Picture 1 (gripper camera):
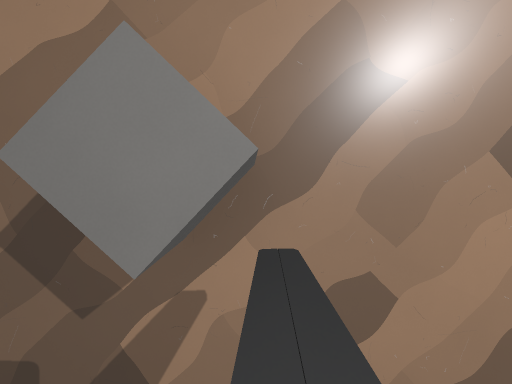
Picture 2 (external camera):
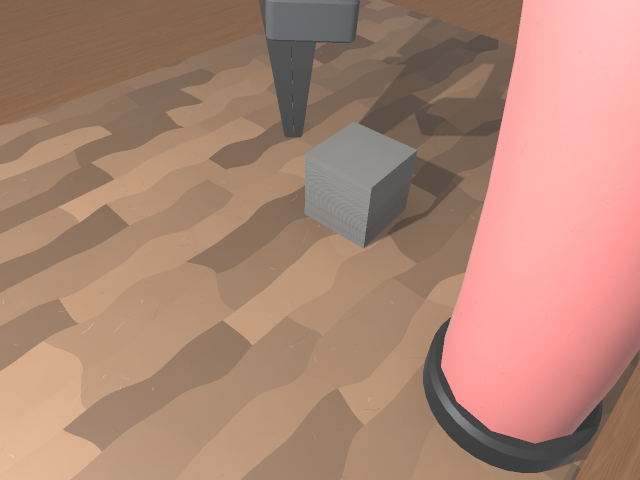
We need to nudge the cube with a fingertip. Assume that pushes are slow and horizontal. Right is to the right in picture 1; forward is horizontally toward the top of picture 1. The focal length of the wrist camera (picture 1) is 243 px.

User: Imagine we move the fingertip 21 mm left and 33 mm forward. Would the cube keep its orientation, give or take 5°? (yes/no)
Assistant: no

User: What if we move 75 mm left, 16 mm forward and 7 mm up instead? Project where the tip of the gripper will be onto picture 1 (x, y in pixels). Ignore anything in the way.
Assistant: [40, 209]

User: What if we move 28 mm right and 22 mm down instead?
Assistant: [334, 238]
